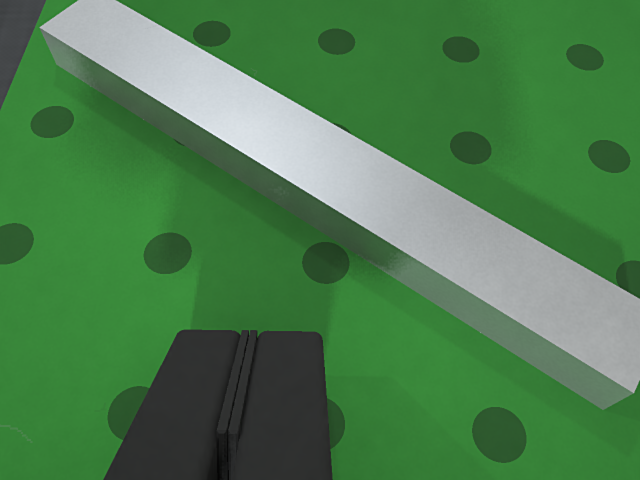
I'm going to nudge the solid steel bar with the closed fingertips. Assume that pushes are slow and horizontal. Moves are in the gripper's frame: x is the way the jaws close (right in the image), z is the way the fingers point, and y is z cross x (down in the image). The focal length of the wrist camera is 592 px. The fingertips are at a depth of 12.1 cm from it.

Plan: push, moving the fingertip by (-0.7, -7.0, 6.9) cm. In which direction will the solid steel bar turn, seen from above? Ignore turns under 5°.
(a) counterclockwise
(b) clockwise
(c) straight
b
